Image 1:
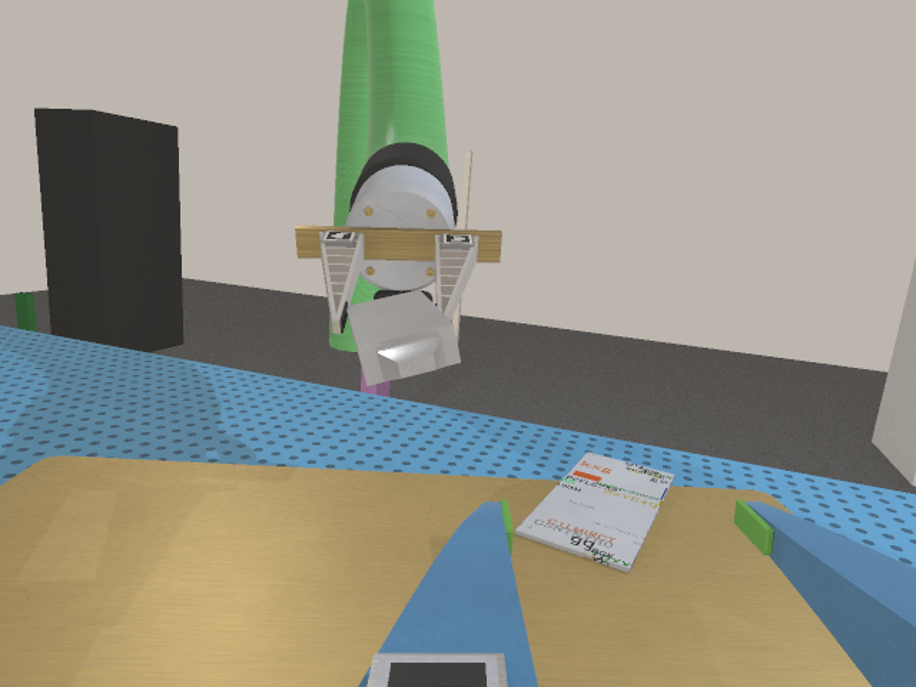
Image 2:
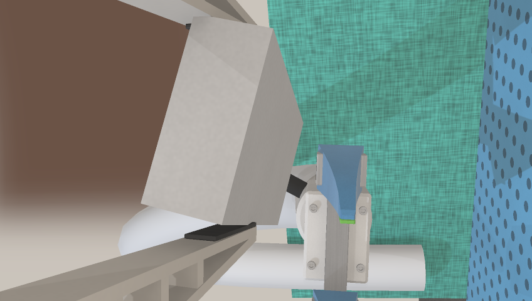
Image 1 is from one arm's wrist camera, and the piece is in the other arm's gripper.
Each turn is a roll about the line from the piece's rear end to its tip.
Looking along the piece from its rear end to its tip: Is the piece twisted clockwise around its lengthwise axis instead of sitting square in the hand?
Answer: Yes
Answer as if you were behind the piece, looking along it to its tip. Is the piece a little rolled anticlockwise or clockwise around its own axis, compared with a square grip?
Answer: Clockwise
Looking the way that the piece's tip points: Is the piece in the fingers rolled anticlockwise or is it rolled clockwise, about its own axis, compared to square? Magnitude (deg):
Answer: 13° clockwise
